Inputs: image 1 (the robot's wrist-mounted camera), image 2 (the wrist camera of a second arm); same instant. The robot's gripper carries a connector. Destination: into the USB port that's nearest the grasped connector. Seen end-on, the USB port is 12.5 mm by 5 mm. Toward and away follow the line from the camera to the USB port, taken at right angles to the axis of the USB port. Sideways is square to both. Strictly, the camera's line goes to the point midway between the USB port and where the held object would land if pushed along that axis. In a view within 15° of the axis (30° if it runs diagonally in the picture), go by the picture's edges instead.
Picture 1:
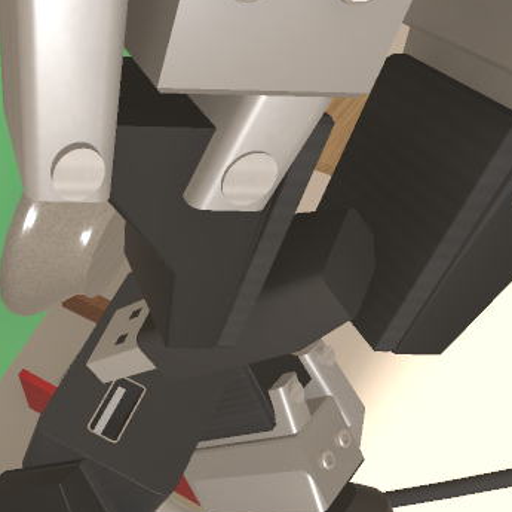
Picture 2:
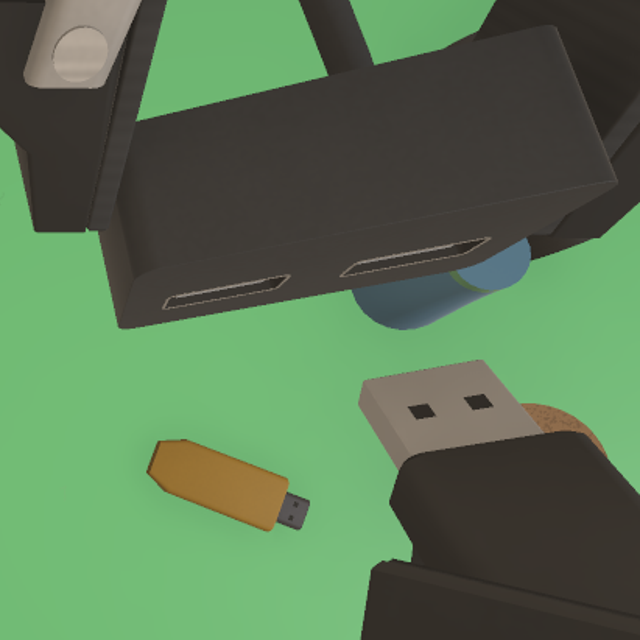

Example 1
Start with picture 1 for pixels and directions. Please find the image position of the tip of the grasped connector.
(109, 346)
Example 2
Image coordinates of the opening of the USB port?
(117, 408)
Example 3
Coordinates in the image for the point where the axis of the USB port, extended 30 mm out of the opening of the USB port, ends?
(184, 290)
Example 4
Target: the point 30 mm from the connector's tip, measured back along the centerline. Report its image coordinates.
(298, 280)
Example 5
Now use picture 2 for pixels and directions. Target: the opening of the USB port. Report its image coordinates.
(411, 257)
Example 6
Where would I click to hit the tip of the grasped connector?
(417, 381)
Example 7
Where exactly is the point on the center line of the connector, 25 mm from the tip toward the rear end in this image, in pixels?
(565, 587)
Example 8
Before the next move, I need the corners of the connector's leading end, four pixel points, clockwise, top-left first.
(362, 379), (482, 357), (472, 384), (356, 404)
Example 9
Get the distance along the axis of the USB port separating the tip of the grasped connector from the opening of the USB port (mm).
12.9 mm
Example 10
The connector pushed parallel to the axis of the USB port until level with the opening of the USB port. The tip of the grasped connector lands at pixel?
(384, 274)
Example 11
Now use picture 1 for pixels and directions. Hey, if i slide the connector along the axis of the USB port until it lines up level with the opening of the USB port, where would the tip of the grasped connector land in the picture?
(88, 391)
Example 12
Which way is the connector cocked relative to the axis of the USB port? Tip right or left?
left
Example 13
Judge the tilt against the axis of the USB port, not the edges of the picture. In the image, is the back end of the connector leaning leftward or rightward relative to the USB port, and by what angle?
Rightward, 33°
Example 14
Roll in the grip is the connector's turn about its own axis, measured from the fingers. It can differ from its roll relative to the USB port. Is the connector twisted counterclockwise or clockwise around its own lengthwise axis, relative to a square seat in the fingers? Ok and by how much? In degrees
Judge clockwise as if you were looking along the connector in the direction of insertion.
clockwise, 33°
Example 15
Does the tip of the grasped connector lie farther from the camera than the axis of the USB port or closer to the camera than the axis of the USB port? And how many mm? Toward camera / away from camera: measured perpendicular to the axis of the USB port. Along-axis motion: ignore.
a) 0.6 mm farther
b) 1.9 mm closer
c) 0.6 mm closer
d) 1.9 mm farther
a
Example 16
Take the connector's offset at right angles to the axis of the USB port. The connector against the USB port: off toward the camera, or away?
away
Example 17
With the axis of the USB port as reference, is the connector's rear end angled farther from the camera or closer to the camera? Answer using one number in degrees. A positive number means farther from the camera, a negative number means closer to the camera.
-2
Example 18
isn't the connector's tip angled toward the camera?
no
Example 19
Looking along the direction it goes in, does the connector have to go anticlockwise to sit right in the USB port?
No
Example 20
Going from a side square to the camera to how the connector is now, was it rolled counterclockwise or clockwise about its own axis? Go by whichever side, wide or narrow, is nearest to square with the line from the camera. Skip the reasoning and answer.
counterclockwise
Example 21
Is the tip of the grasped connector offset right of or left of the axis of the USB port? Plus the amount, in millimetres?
left, 5.6 mm
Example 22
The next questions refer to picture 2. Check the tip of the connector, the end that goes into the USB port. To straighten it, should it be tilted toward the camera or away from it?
Toward the camera
